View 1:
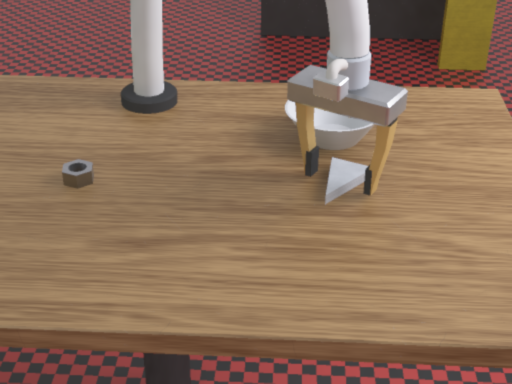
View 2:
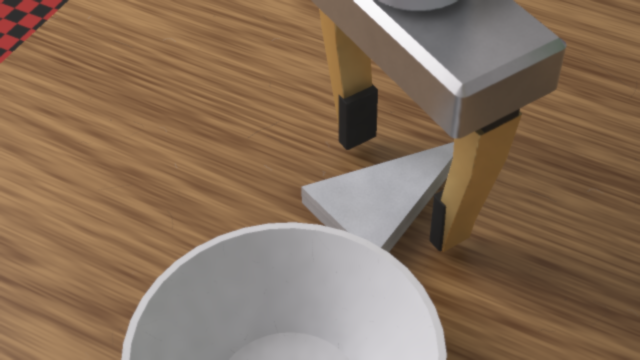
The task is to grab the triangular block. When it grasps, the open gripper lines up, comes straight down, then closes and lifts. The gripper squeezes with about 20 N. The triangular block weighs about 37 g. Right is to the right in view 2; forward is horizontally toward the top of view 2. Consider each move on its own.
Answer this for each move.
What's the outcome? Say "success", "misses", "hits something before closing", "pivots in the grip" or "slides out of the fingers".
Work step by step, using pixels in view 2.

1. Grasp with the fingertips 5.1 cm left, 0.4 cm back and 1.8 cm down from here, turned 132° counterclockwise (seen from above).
Open fingertips: [291, 266] and [328, 164]
Their height above the table: -1.0 cm
Way in: a finger hits the bowl at [296, 223].
Answer: hits something before closing

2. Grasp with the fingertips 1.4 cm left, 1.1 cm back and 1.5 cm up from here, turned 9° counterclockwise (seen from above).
Open fingertips: [329, 145] and [430, 224]
Their height above the table: 2.2 cm
Way in: clear.
Between the pads: nothing. They close 0.8 cm short of it.
Answer: misses

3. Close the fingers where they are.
Open fingertips: [362, 143] and [444, 231]
Their height above the table: 0.8 cm
Way in: clear.
The fingers overlap it by 0.6 cm from their tips.
Width at the pads: 3.7 cm
Once gripped, the pads press on it about 20° from head-on.
Weight: about 37 g
Center of mass: [381, 200], 1.4 cm horizontally from the middle of where it's gripped
The pads can hold that.
Answer: success

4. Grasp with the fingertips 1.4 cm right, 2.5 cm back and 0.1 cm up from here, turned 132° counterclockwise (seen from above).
Open fingertips: [416, 276] and [444, 168]
Their height above the table: 0.9 cm
Way in: a finger hits the triangular block at [448, 162].
Answer: hits something before closing

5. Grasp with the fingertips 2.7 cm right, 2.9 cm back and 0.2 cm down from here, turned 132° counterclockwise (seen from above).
Open fingertips: [441, 284] and [468, 175]
Their height above the table: 0.6 cm
Way in: a finger hits the triangular block at [456, 151].
Answer: hits something before closing

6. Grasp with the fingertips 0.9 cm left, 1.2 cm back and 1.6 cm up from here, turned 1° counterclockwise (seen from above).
Open fingertips: [346, 140] and [430, 230]
Their height above the table: 2.3 cm
Way in: clear.
Between the pads: nothing. They close 0.9 cm short of it.
Answer: misses
